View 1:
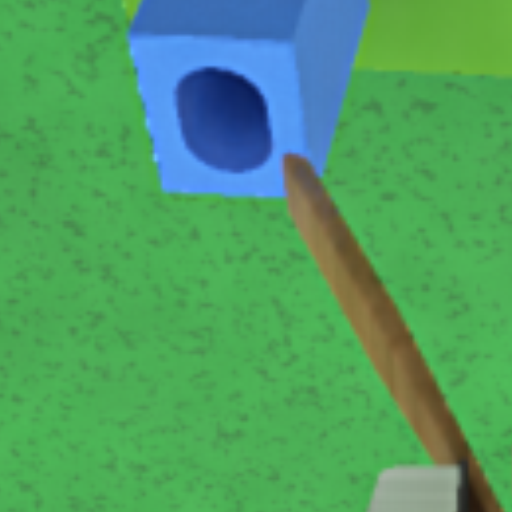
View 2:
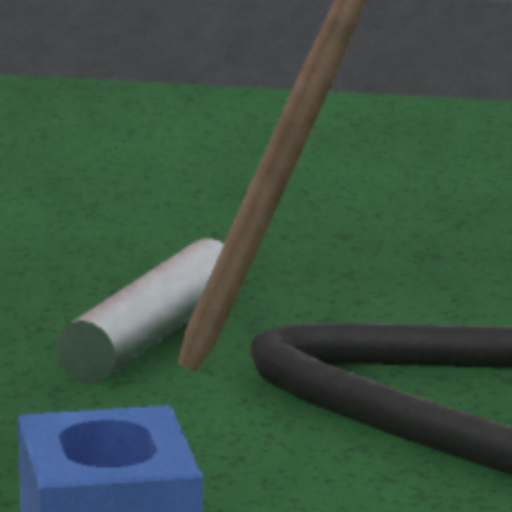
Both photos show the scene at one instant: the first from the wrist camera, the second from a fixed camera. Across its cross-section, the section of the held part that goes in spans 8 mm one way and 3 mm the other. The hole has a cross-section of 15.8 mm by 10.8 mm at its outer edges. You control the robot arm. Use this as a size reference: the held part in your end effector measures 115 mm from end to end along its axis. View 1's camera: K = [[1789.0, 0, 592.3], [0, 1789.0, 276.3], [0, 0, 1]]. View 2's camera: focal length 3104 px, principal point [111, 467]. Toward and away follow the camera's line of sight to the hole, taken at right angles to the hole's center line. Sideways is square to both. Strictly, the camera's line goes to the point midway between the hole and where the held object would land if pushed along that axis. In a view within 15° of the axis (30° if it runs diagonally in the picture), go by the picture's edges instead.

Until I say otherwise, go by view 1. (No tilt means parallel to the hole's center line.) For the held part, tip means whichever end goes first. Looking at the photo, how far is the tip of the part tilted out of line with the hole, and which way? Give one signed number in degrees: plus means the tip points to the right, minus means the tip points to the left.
-21°
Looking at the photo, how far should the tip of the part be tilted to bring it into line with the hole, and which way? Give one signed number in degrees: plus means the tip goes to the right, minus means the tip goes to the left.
21°
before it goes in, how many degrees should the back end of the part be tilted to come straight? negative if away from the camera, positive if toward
-22°
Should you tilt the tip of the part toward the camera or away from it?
toward
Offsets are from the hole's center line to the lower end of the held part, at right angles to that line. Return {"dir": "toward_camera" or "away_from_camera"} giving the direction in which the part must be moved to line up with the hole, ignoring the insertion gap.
{"dir": "away_from_camera"}
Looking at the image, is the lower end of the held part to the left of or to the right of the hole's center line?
Right
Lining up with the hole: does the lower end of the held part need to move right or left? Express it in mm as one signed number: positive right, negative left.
-8.7
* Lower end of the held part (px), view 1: [290, 171]
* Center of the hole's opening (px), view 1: [224, 121]
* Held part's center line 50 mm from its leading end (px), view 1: [430, 415]
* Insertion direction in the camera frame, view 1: [0.08, -0.70, 0.71]
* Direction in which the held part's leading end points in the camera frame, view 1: [-0.39, -0.49, 0.78]
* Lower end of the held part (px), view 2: [186, 367]
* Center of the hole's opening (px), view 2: [107, 443]
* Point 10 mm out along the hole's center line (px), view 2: [105, 362]
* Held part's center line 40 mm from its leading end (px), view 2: [328, 50]
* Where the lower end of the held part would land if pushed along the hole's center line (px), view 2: [187, 436]
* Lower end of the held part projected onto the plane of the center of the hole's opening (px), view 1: [304, 122]
